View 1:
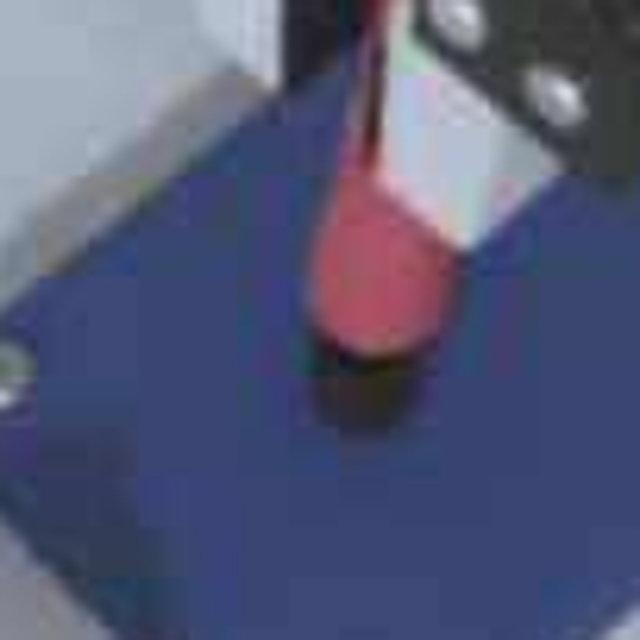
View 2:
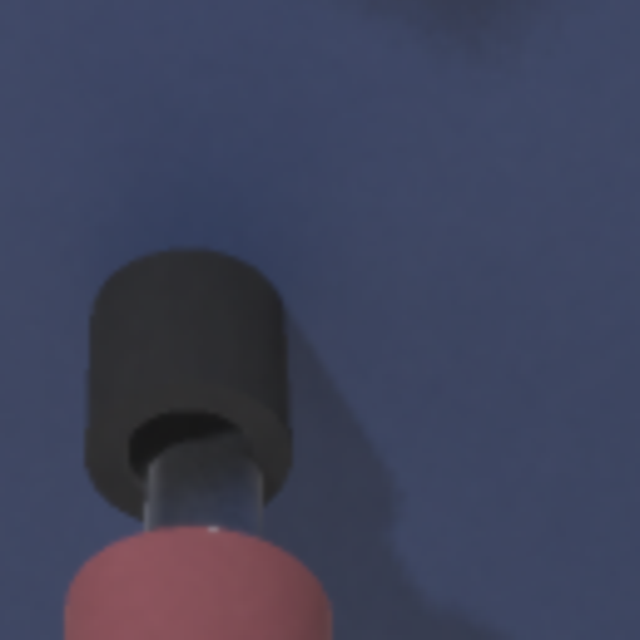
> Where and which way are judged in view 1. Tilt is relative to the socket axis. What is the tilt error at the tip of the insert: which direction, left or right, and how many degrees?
Left, 3°

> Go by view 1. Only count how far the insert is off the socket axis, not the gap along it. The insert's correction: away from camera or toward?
Toward the camera.

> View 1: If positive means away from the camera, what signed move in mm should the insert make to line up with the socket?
-1.3 mm

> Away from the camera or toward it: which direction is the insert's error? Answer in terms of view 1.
Away from the camera.
